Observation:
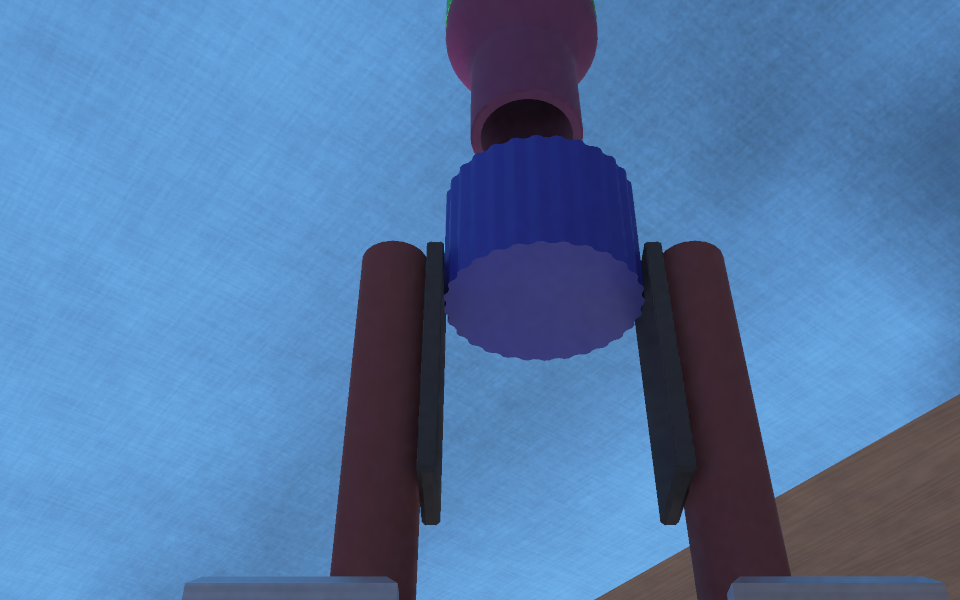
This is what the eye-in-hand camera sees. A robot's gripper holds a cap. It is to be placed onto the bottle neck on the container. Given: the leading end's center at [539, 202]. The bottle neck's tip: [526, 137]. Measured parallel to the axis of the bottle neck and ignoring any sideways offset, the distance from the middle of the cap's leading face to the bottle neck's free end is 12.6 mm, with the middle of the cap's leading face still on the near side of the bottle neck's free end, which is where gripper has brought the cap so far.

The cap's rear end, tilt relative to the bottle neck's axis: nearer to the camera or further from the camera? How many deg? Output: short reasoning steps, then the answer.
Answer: If it were straight, the cap would be seen about 40° from end-on
It's seen about 48° from end-on
Its rear end leans 48 - 40 = 8° further from the camera, so its leading end points nearer to the camera
So: Further, 8 degrees
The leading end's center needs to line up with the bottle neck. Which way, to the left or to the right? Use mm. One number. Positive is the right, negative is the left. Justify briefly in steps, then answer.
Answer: Leading end at [539, 202], bottle neck at [526, 137]
Gap along the axis ≈ 12.6 mm
Pushed straight on, it lands at [535, 138]
Its miss has a component of 8.4 px to the right
Scale that way ≈ 7.97 px/mm
Offset = 8.4 / 7.97 = 1.1 mm
So: -1.1
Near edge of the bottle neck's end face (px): [523, 90]
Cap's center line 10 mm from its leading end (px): [542, 269]
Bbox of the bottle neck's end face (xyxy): [470, 90, 582, 182]
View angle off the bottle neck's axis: 37 degrees
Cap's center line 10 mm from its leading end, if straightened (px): [542, 261]
